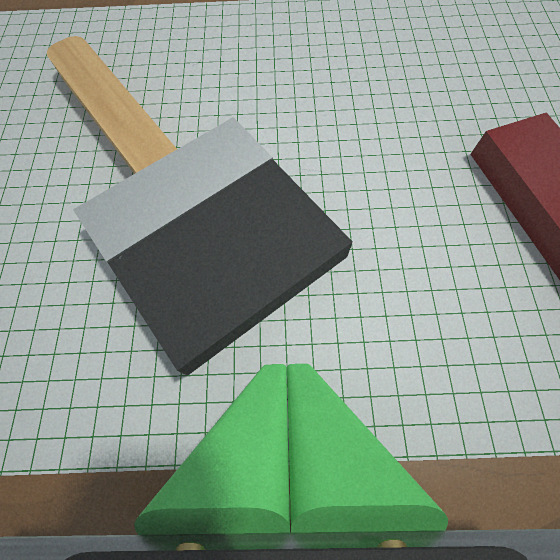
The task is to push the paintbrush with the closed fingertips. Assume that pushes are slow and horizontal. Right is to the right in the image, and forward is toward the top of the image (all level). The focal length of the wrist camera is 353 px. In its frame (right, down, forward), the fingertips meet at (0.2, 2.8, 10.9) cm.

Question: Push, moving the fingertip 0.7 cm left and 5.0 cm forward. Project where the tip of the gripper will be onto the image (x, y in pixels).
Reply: (267, 229)

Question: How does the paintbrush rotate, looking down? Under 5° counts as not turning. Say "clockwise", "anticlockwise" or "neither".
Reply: anticlockwise

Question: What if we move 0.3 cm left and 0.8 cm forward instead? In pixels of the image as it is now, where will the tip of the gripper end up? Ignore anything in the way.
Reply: (277, 345)
